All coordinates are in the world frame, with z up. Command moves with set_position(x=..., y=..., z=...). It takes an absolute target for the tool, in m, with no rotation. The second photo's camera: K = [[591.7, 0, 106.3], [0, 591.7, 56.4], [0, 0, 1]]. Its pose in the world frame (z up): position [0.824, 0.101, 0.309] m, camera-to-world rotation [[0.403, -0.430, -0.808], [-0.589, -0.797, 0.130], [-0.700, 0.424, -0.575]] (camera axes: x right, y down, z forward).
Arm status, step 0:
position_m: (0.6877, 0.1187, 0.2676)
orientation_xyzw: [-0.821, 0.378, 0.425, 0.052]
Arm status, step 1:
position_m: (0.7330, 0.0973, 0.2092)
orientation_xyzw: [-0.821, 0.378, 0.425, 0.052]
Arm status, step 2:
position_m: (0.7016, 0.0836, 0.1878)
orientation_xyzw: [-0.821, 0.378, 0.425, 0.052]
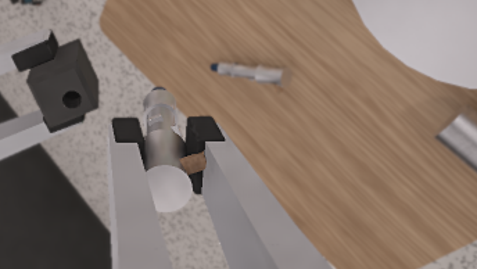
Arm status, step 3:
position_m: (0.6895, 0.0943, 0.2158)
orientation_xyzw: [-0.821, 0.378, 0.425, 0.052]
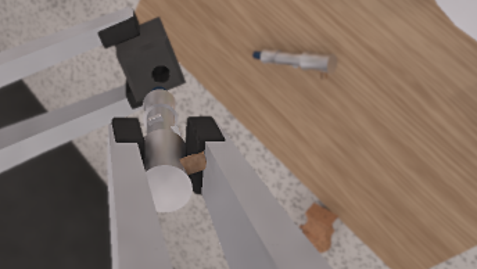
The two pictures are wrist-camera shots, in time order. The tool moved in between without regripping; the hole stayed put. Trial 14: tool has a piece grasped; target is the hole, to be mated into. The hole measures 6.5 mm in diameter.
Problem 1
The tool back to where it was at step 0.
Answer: set_position(x=0.6877, y=0.1187, z=0.2676)
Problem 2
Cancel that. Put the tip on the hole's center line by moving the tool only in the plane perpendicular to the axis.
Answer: set_position(x=0.6923, y=0.0957, z=0.2140)
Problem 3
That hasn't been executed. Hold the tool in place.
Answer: set_position(x=0.6895, y=0.0943, z=0.2158)
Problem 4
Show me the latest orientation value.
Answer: [-0.821, 0.378, 0.425, 0.052]
